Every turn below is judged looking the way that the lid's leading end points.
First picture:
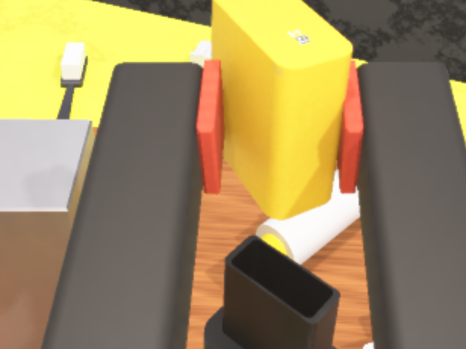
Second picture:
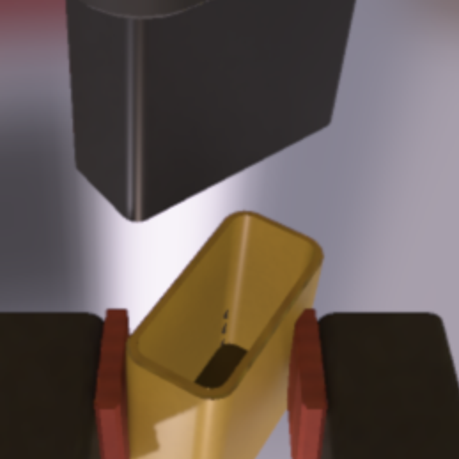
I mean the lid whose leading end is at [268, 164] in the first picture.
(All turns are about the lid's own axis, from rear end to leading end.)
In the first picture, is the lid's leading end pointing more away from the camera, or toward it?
Away
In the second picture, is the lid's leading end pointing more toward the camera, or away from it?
Toward
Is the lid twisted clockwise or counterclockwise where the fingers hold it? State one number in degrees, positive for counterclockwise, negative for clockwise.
30
